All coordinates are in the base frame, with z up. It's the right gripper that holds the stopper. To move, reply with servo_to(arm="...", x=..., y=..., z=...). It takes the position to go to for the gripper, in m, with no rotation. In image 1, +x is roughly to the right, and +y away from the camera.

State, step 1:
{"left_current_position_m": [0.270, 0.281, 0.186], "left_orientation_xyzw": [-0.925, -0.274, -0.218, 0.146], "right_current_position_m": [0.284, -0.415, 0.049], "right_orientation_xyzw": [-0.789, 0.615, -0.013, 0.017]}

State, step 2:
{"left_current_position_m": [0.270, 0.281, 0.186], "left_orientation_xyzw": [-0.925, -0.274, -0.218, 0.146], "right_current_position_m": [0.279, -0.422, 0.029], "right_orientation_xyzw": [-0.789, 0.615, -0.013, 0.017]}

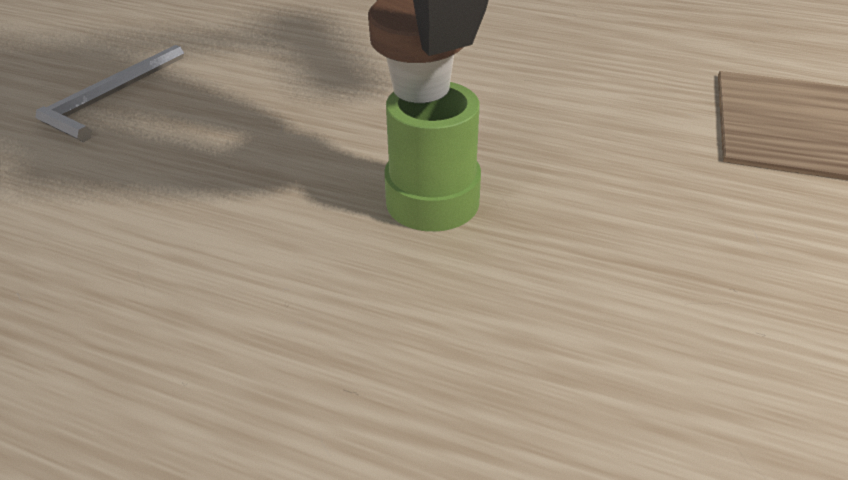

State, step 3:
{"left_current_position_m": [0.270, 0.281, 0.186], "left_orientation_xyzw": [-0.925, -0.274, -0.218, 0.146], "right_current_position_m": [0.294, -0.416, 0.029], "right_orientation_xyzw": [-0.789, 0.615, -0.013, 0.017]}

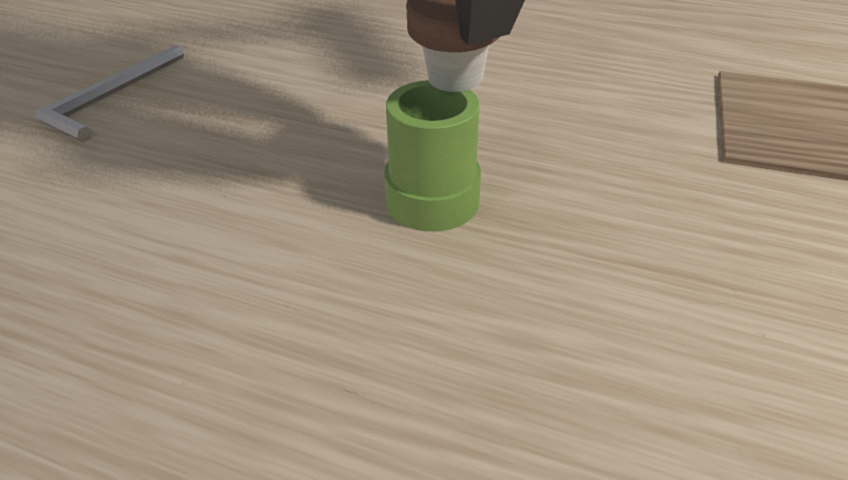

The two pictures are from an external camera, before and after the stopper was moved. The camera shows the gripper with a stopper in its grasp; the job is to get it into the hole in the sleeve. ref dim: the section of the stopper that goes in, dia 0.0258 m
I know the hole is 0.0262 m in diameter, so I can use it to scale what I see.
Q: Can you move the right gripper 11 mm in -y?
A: servo_to(arm="right", x=0.294, y=-0.427, z=0.029)
